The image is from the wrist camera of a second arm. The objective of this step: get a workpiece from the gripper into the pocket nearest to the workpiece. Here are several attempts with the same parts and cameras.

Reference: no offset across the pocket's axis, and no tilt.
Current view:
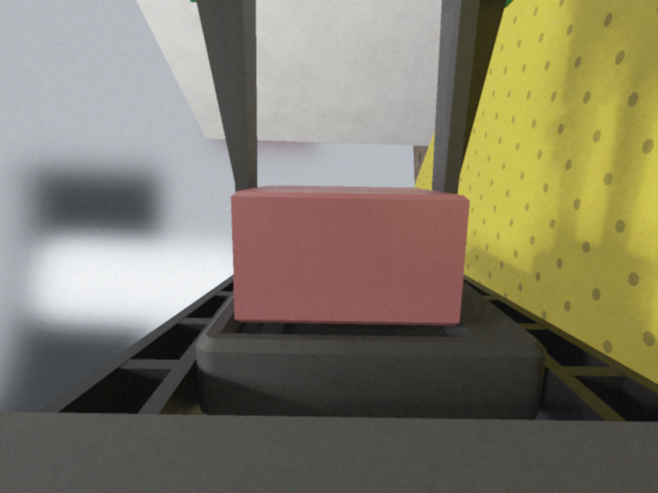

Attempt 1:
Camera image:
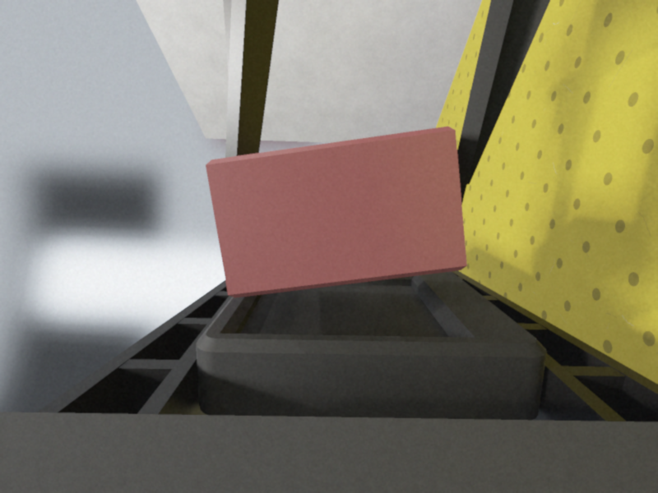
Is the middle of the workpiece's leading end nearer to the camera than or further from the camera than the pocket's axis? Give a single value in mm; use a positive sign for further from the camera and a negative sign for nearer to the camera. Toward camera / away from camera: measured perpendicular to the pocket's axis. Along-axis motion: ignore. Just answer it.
-3.6
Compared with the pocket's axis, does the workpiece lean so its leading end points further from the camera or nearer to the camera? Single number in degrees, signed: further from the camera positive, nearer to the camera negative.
-2.8
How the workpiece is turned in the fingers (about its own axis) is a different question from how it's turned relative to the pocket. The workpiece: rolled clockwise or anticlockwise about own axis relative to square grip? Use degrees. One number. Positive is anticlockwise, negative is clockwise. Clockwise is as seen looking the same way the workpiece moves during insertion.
18.4
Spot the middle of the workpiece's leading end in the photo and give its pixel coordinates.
[345, 263]
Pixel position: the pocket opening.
[342, 295]
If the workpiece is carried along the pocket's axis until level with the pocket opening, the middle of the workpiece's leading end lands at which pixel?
[344, 299]
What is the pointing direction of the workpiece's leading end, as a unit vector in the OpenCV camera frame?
[0.13, 0.98, 0.13]
